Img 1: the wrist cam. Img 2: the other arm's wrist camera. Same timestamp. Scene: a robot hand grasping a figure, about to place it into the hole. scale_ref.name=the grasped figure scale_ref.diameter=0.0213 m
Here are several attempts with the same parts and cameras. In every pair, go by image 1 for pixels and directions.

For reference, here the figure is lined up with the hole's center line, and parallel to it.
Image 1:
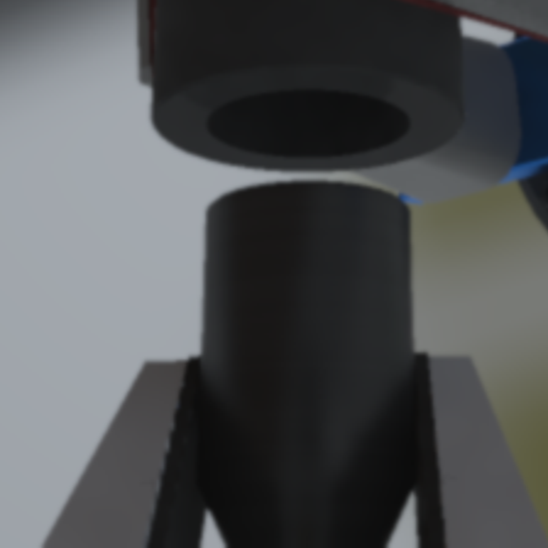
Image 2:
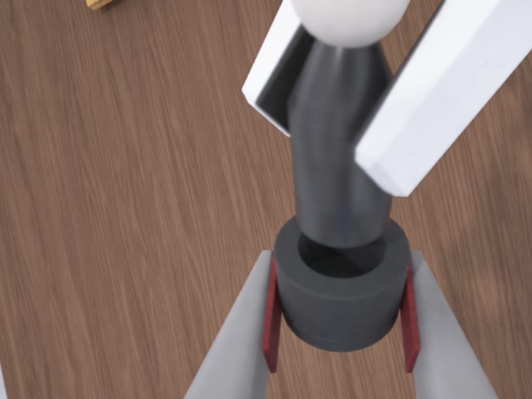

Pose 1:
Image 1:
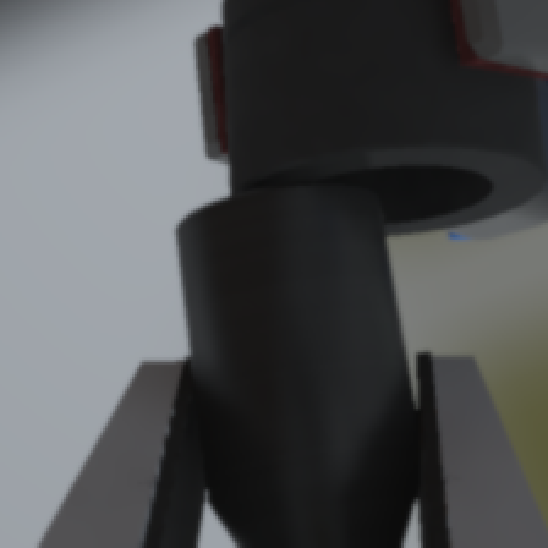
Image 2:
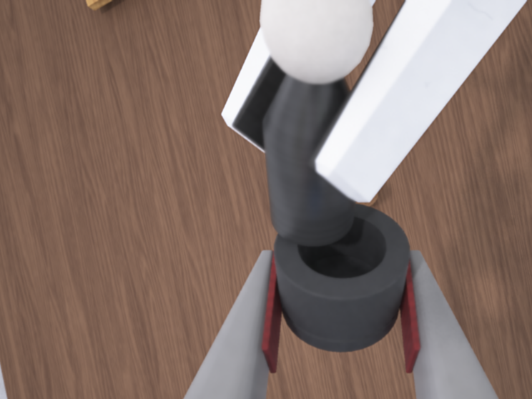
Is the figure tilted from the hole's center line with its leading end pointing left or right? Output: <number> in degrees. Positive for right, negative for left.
-5.0
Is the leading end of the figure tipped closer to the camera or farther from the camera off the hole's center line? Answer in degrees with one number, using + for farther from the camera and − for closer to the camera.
-1.0
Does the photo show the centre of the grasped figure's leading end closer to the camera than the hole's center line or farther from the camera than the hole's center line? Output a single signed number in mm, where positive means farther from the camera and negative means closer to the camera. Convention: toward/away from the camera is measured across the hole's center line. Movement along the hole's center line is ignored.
-1
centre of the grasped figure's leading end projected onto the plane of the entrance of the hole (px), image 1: [276, 202]
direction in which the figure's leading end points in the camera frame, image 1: [-0.17, -0.90, 0.40]
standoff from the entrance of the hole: 1 mm
